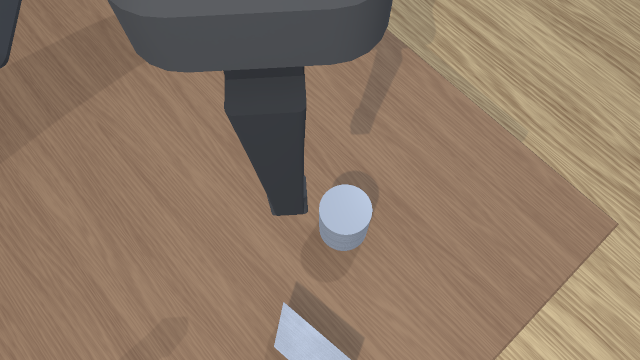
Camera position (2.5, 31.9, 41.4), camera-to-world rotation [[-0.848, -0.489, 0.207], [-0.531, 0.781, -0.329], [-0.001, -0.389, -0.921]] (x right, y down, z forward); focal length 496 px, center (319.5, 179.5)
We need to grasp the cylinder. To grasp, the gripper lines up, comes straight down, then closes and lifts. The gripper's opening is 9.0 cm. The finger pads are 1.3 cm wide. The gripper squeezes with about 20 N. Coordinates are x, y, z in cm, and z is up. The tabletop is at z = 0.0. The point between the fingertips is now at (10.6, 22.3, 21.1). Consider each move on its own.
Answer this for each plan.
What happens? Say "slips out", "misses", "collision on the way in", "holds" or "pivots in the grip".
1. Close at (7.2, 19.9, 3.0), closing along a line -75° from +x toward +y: holds
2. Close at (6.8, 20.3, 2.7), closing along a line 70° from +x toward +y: holds
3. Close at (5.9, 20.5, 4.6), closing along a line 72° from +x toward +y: slips out
